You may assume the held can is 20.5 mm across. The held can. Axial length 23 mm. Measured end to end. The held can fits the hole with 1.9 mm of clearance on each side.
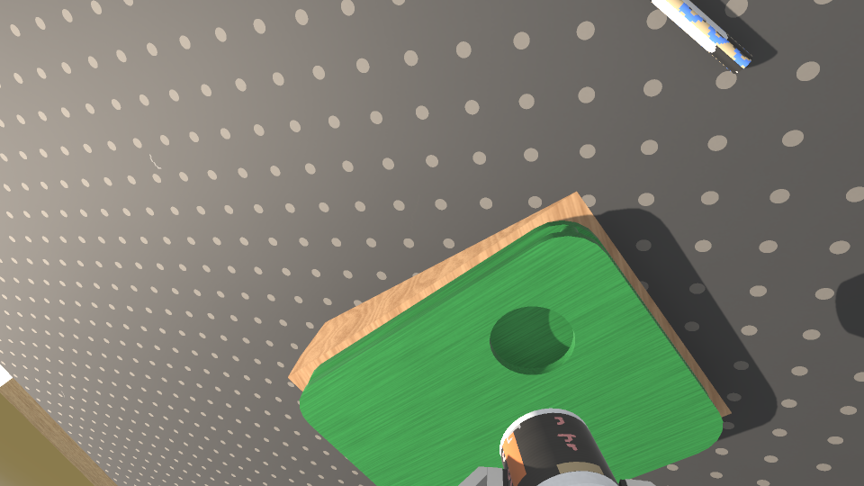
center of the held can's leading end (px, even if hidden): [542, 438]
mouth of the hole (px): [531, 342]
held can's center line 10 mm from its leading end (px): [556, 475]
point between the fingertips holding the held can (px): [561, 481]
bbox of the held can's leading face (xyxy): [506, 409, 577, 465]
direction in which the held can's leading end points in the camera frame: [-0.07, -0.35, 0.93]
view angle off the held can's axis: 47.0 degrees
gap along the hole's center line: 32 mm
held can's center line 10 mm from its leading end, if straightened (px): [547, 477]
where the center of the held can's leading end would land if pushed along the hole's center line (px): [530, 350]

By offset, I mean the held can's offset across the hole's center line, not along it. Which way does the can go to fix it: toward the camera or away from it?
Toward the camera, 3 mm.

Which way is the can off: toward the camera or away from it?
Away from the camera, 3 mm.

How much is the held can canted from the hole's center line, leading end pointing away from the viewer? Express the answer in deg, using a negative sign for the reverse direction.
2.1

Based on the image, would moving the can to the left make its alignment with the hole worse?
Yes
